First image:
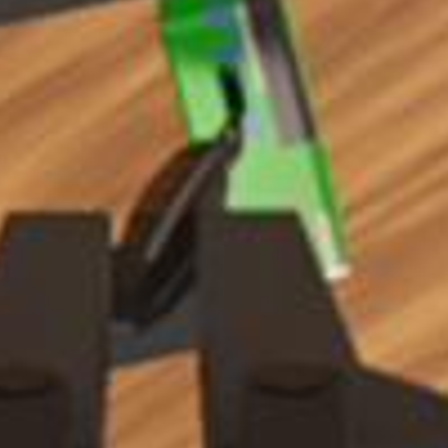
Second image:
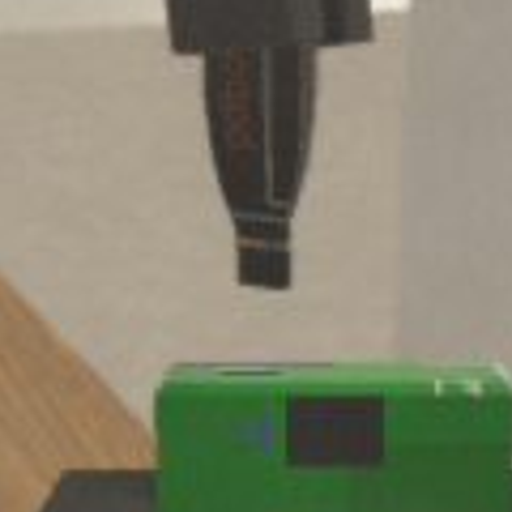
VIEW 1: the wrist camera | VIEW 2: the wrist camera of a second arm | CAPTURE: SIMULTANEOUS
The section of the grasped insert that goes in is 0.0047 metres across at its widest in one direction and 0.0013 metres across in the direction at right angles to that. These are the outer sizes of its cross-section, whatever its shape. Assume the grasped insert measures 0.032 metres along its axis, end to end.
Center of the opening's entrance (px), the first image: [231, 90]
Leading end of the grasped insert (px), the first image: [237, 131]
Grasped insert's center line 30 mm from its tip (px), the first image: [127, 300]
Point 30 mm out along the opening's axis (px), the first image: [241, 227]
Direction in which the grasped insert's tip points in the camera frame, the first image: [0.31, -0.46, 0.83]
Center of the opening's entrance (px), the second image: [251, 372]
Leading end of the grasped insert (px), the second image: [264, 285]
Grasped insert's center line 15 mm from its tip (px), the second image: [261, 117]
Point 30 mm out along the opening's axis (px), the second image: [248, 12]
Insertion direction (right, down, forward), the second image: [0.00, 0.98, 0.20]
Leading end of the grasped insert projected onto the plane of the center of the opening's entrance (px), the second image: [264, 372]
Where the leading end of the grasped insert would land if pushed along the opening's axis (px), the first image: [235, 100]

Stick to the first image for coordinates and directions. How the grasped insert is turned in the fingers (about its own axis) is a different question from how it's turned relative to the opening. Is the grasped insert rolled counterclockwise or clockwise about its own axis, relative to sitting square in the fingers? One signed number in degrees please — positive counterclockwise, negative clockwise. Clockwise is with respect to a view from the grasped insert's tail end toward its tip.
0

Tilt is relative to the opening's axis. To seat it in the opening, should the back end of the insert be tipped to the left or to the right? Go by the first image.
right

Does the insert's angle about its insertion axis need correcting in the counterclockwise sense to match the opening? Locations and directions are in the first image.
Yes.

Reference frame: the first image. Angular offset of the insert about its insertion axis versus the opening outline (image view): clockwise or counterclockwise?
clockwise

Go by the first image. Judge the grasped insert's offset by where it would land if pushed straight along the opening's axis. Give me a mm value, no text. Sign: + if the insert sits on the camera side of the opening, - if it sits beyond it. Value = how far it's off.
-1

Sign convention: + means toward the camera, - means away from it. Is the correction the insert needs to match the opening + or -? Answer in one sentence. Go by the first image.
The correction is +.

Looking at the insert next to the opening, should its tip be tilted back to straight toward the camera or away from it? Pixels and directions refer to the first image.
Its tip should be tilted back away from the camera.

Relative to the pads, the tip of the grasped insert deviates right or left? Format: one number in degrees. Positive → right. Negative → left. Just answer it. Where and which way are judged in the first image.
19

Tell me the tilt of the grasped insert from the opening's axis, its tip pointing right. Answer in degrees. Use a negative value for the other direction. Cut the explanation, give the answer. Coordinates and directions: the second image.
1
